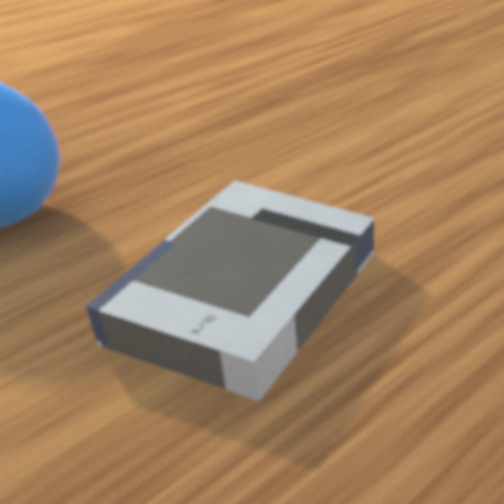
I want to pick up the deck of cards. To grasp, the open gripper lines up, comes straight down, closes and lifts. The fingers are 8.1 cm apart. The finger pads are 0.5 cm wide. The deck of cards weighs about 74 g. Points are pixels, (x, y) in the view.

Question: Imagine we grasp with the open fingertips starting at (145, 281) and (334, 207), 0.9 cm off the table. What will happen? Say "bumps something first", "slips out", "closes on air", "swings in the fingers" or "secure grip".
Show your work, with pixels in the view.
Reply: Way in: a finger hits the deck of cards at (143, 269).
Answer: bumps something first
